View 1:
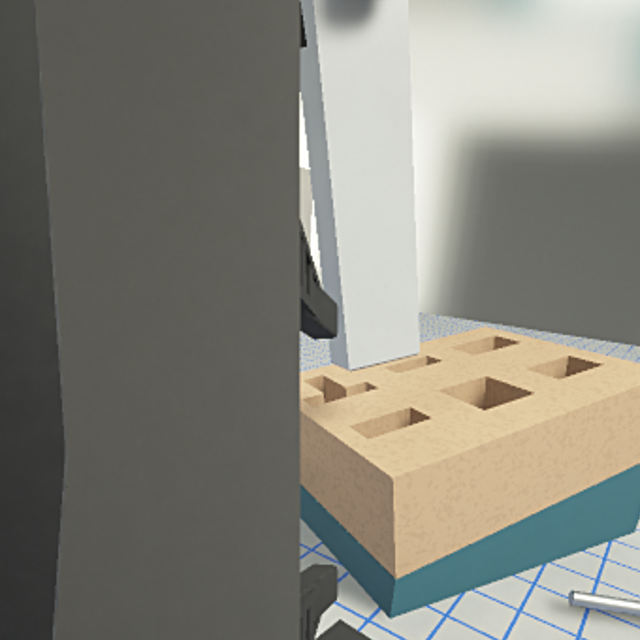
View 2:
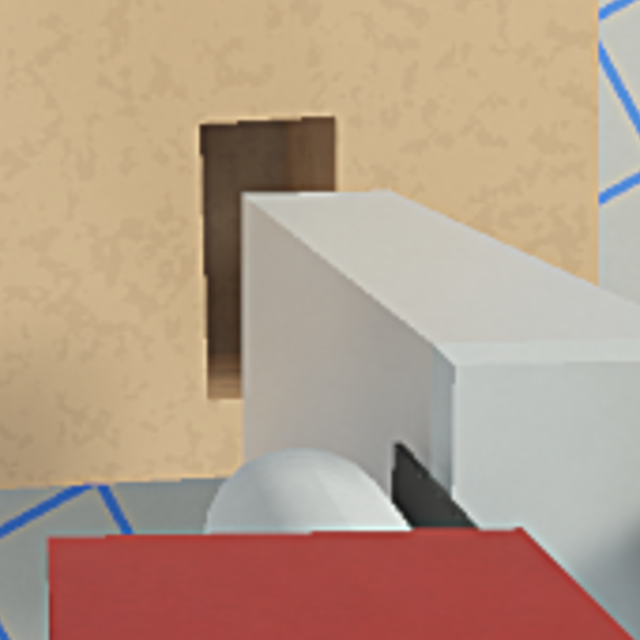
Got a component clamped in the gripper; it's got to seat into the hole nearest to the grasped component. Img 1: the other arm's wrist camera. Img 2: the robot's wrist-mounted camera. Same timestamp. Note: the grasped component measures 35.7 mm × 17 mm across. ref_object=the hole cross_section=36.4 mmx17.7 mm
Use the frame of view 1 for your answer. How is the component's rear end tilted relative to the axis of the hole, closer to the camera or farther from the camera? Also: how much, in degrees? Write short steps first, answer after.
If it were straight, the component would be seen about 72° from end-on
It's seen about 75° from end-on
Its rear end leans 75 - 72 = 3° farther from the camera, so its tip points closer to the camera
=> Farther, 3°
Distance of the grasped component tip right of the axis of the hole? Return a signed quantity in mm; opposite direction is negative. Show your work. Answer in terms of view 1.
Tip at [375, 360], hole at [390, 422]
Gap along the axis ≈ 32.2 mm
Pushed straight in, it lands at [378, 425]
Its miss has a component of 12.1 px left
Scale that way ≈ 2.1 px/mm
Offset = 12.1 / 2.1 = 5.8 mm
=> -5.8
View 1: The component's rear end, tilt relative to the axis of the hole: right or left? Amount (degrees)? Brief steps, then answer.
Tip at [375, 360]
50 mm back along its center line: [366, 238]
If it were straight, that would be at [370, 238]
The difference has a component of 3.7 px left
At about 2.52 px/mm, that's 3.7 / 2.52 = 1.5 mm
Its rear end leans asin(1.5 / 50) = 2° that way, so its tip points right
=> Left, 2°
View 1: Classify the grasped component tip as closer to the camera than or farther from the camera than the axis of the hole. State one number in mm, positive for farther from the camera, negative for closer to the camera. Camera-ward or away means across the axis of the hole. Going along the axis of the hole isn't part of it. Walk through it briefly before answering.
Tip at [375, 360], hole at [390, 422]
Gap along the axis ≈ 32.2 mm
Pushed straight in, it lands at [378, 425]
Its miss has a component of 3.2 px closer to the camera
Scale that way ≈ 0.88 px/mm
Offset = 3.2 / 0.88 = 3.6 mm
=> -3.6
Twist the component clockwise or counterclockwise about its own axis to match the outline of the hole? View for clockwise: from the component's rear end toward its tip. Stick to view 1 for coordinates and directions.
Counterclockwise
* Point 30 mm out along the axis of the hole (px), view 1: [388, 361]
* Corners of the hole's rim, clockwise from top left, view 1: [348, 426], [410, 407], [432, 418], [368, 439]
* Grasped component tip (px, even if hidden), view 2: [314, 343]
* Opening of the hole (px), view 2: [271, 259]
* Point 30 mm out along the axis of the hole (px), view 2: [310, 283]
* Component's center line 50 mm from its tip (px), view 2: [375, 410]
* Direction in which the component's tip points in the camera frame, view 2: [0.05, -0.21, 0.98]
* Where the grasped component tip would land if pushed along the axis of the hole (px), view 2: [271, 311]
